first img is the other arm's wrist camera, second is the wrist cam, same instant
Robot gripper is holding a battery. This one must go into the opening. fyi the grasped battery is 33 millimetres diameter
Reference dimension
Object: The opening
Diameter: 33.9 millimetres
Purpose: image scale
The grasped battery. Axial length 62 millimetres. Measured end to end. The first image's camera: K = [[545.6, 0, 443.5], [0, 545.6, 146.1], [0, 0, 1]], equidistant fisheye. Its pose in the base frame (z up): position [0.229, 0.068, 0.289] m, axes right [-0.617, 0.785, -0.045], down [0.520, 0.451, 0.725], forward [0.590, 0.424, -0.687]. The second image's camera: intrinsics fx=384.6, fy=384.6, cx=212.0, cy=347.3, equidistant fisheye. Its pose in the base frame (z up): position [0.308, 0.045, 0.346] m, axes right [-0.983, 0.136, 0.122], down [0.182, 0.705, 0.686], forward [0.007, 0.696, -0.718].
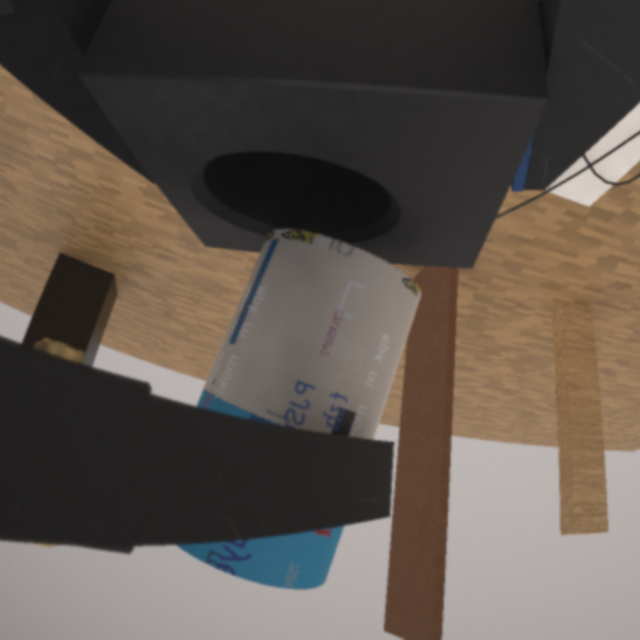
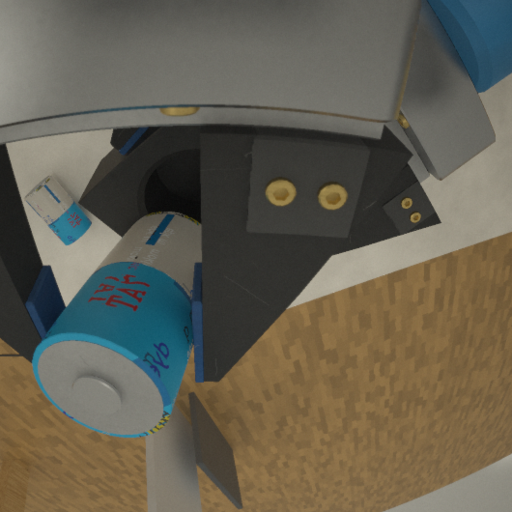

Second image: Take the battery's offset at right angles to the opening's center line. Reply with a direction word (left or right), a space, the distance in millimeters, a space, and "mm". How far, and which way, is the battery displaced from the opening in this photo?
left 6.4 mm
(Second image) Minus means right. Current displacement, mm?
6.4 mm
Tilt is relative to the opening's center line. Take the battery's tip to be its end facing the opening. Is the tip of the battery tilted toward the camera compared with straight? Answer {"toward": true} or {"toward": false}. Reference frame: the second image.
{"toward": false}
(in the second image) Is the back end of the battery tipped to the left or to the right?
left
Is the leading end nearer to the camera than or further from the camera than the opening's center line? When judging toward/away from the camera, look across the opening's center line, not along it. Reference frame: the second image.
Further
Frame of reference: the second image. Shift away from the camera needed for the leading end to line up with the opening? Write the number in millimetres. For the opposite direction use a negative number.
-19.0
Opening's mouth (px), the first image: [294, 206]
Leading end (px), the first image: [343, 267]
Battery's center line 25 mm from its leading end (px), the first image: [300, 383]
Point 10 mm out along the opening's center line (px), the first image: [286, 259]
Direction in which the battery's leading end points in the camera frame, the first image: [0.28, -0.81, 0.51]
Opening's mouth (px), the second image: [197, 203]
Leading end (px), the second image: [170, 256]
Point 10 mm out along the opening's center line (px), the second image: [195, 221]
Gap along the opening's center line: 4.6 mm
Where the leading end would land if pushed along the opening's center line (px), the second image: [172, 248]
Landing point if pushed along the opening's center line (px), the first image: [345, 246]
